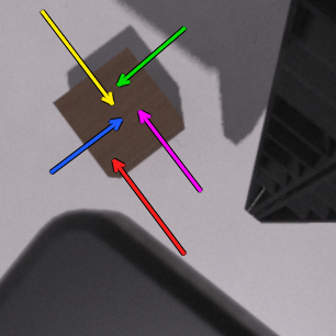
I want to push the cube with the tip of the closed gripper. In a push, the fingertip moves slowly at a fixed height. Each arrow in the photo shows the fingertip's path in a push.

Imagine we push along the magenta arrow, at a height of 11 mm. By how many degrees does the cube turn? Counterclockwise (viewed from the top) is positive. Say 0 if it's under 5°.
49
